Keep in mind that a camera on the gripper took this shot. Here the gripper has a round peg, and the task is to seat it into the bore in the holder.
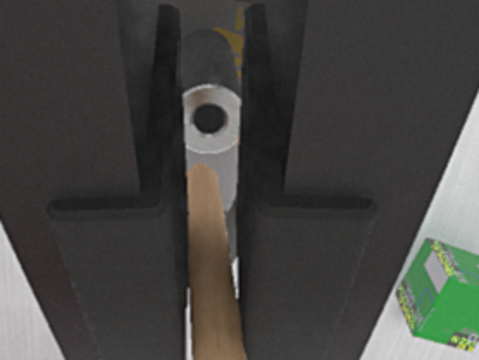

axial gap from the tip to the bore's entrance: 15 mm
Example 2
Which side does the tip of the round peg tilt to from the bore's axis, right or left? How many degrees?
2 deg left
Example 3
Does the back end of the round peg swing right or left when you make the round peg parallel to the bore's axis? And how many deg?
2 deg left
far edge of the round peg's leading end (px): (200, 183)
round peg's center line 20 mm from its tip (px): (206, 238)
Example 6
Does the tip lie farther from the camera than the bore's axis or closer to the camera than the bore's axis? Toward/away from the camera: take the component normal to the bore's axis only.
farther
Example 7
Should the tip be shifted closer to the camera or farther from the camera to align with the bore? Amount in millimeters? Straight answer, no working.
3 mm closer
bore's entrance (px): (209, 120)
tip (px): (200, 173)
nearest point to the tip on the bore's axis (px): (211, 156)
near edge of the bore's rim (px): (208, 105)
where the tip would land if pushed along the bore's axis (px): (199, 136)
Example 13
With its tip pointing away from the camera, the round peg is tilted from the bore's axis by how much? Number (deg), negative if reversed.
2
